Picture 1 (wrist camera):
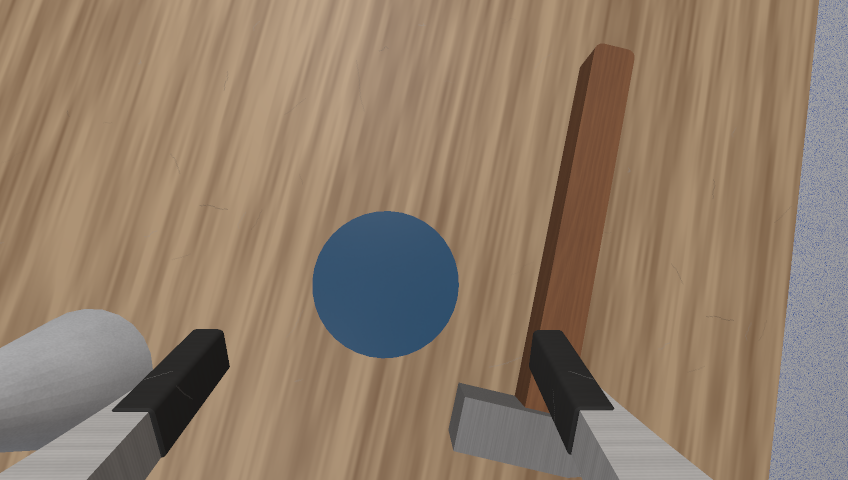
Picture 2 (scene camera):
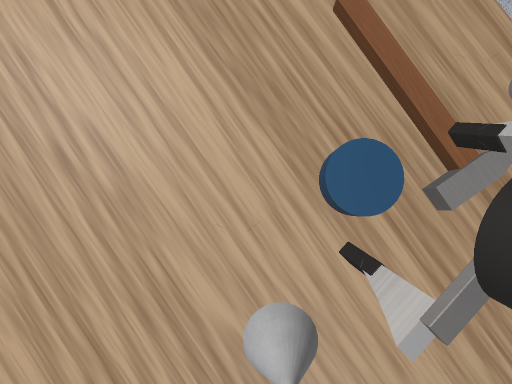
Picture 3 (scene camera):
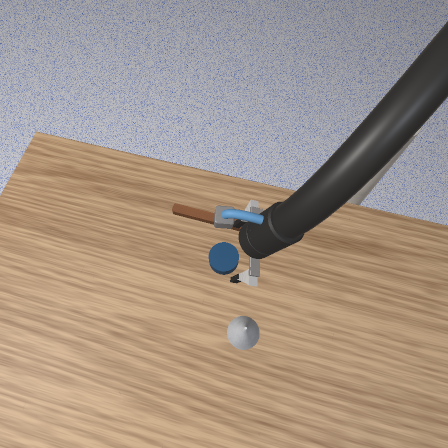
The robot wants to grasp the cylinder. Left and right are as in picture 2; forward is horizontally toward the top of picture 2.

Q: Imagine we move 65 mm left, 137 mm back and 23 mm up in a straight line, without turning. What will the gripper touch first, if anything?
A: The plastic cone
